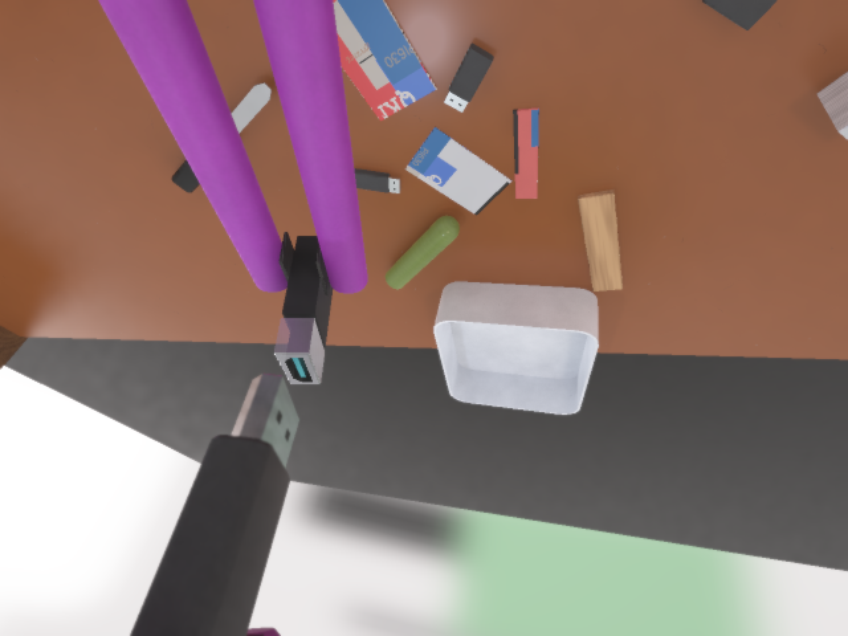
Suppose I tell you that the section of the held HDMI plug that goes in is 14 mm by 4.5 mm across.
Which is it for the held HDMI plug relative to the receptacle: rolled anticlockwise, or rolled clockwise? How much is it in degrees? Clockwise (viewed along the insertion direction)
Clockwise, 1°
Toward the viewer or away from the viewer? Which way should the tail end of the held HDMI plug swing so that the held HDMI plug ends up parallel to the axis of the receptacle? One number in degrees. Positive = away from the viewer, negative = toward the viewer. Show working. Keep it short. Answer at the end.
If it were straight, the held HDMI plug would be seen about 69° from end-on
It's seen about 67° from end-on
Its tail end leans 69 - 67 = 2° toward the viewer, so its tip points away from the viewer
Answer: 2
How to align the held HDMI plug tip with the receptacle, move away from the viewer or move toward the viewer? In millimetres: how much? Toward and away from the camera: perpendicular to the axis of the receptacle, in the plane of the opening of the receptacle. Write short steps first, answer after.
Tip at [276, 396], receptacle at [298, 370]
Gap along the axis ≈ 23.3 mm
Pushed straight in, it lands at [300, 270]
Its miss has a component of 96.0 px toward the viewer
Scale that way ≈ 2.35 px/mm
Offset = 96.0 / 2.35 = 40.9 mm
Answer: Away, 40.9 mm
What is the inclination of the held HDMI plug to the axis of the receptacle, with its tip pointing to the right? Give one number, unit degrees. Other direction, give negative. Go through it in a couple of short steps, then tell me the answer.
Tip at [276, 396]
20 mm back along its center line: [223, 551]
If it were straight, that would be at [247, 554]
The difference has a component of 24.0 px to the left
At about 9.05 px/mm, that's 24.0 / 9.05 = 2.7 mm
Its tail end leans asin(2.7 / 20) = 8° that way, so its tip points to the right
Answer: 8
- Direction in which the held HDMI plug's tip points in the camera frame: [0.10, -0.79, 0.60]
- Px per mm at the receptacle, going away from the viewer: 1.7
